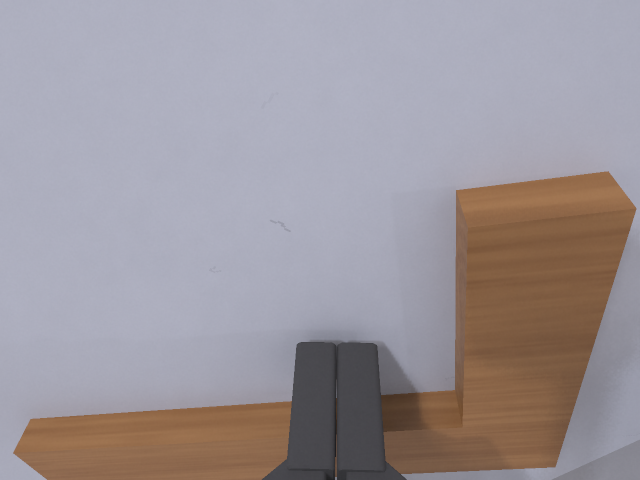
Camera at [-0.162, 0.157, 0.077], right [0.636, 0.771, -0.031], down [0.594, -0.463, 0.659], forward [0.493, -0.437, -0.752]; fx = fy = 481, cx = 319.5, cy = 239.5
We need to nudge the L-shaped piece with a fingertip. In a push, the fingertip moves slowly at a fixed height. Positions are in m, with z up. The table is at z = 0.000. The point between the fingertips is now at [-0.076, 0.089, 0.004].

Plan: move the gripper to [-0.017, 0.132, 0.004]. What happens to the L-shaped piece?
It slides, and turns clockwise by about 15° (seen from above).
